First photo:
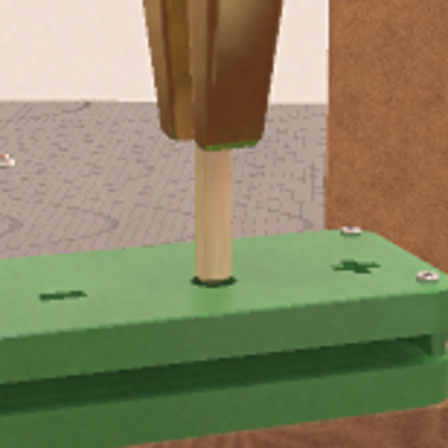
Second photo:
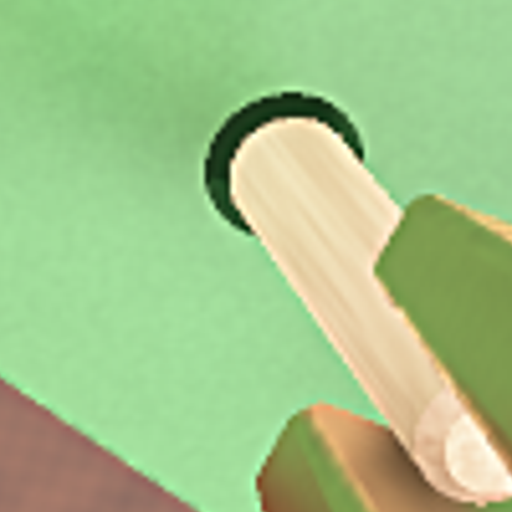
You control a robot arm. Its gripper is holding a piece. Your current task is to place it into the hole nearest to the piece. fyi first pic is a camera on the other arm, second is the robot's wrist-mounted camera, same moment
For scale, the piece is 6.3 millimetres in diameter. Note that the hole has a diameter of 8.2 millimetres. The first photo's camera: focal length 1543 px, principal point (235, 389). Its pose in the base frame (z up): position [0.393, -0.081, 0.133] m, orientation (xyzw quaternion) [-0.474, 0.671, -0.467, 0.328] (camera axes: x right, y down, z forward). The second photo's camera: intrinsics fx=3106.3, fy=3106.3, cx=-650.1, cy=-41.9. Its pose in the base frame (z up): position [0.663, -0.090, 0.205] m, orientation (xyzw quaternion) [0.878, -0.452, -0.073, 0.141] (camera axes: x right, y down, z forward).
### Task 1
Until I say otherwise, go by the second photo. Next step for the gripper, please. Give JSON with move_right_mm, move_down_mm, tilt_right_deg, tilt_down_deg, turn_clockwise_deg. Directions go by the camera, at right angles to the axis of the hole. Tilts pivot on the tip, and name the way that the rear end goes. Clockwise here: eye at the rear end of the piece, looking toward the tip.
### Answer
{"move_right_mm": 0.0, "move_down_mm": 0.0, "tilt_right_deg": 0, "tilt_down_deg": 0, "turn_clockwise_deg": 0}
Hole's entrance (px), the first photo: (213, 280)
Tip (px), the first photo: (213, 280)
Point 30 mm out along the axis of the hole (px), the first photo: (212, 110)
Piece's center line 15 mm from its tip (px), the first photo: (213, 196)
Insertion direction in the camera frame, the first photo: [0.00, 0.94, 0.35]
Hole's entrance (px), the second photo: (284, 166)
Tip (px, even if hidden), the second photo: (284, 167)
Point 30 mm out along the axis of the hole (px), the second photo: (484, 431)
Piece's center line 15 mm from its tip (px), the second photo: (375, 287)
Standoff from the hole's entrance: 0.1 mm
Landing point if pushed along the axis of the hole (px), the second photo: (284, 166)
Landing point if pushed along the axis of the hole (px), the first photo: (213, 280)
